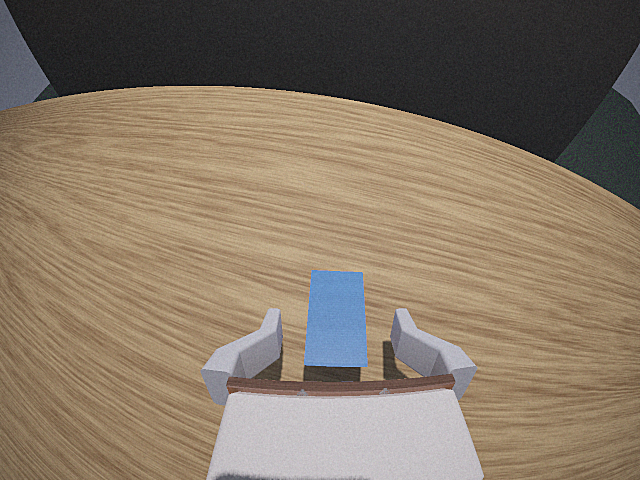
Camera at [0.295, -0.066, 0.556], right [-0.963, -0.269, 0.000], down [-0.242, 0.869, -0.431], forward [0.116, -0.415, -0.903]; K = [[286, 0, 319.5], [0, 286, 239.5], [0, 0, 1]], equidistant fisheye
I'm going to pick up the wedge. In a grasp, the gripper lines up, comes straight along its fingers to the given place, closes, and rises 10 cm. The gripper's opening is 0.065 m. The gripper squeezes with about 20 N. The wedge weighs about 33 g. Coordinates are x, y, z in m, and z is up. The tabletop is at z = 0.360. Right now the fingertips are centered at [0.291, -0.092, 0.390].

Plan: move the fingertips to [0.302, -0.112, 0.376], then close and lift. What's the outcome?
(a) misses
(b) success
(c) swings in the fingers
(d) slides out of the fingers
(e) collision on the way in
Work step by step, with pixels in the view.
Open fingertips: [278, 294] and [378, 294]
Their height above the table: 0.016 m
Way in: clear.
The fingers overlap it by 0.017 m from their tips.
Width at the pads: 0.036 m
Once gripped, the pads press on it head-on.
Weight: about 33 g
Center of mass: [335, 329]
The pads can hold that.
Answer: b

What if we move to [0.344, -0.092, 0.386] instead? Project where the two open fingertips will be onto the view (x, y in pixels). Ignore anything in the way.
[205, 299] and [306, 303]
